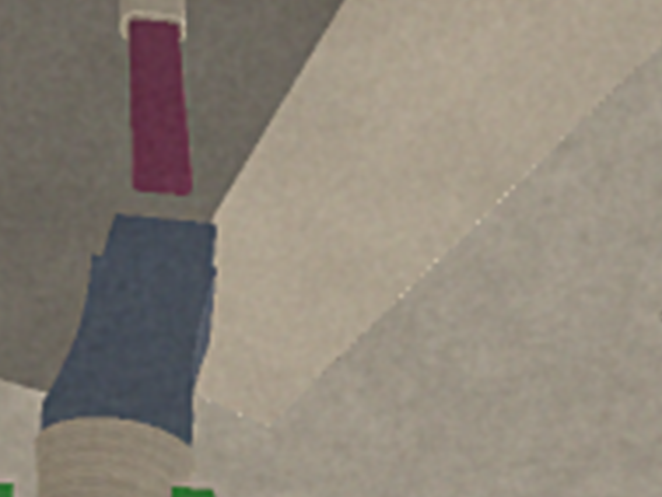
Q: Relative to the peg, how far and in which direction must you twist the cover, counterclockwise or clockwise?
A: Twist it 4° clockwise.
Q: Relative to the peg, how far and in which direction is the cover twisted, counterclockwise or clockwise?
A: It's twisted 4° counterclockwise.
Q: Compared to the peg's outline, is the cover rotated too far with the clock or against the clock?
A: against
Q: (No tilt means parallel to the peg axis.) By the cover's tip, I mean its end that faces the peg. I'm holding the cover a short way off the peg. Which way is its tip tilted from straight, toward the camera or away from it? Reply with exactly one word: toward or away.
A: away
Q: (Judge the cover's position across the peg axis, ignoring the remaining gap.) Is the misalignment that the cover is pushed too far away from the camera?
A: Yes
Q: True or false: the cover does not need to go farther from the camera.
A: True
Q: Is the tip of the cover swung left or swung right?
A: It's swung right.
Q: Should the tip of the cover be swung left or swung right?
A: It should be swung left.
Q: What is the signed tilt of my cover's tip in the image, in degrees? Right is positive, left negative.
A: 7°
